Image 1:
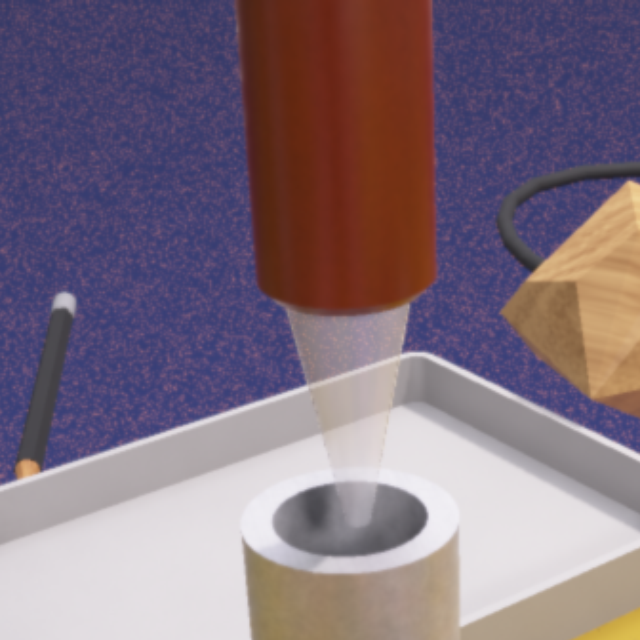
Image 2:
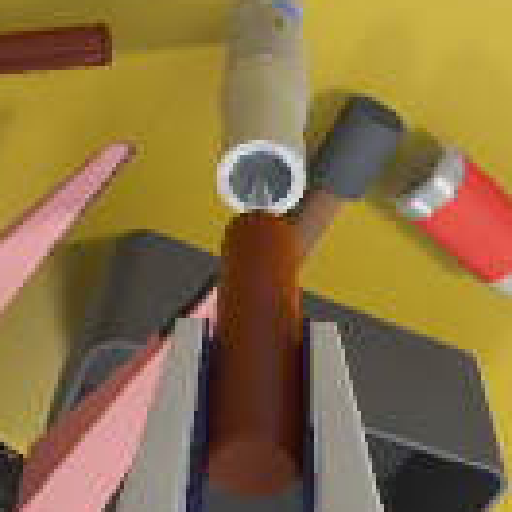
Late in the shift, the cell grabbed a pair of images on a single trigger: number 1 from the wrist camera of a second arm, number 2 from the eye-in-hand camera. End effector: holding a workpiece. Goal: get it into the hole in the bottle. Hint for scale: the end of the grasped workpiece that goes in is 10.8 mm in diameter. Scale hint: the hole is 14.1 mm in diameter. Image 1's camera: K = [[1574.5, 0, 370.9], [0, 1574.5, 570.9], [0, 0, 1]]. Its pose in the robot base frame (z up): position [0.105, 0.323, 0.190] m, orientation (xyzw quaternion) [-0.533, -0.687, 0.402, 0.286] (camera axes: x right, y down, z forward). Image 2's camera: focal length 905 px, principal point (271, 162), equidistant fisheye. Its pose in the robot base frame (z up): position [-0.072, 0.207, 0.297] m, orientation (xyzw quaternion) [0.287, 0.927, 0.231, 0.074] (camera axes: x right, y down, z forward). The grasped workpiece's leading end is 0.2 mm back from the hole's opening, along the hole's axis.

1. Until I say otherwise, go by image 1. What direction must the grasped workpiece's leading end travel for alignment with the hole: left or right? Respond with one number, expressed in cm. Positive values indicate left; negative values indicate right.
0.07
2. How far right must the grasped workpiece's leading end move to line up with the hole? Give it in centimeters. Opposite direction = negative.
-0.07
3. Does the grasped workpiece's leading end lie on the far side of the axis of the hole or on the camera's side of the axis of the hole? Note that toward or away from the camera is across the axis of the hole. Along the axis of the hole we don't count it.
Camera's side
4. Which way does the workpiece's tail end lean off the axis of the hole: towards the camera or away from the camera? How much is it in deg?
0°
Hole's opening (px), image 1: (349, 517)
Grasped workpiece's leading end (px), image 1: (358, 521)
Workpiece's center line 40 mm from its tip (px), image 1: (336, 63)
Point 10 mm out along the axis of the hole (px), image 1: (344, 416)
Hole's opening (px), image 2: (261, 179)
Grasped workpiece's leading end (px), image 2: (260, 185)
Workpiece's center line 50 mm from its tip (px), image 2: (256, 325)
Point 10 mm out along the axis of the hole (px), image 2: (260, 202)
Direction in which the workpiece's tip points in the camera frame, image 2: [0.01, -0.47, 0.88]
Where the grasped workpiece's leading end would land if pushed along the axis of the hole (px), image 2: (260, 184)
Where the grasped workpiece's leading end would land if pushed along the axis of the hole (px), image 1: (358, 522)
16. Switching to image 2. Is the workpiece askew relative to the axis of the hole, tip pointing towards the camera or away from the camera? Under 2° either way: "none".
none
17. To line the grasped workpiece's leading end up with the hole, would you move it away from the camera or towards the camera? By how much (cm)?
Towards, 0.13 cm
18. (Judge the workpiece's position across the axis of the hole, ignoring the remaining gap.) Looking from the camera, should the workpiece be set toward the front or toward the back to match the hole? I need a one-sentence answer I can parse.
It should be set toward the front.
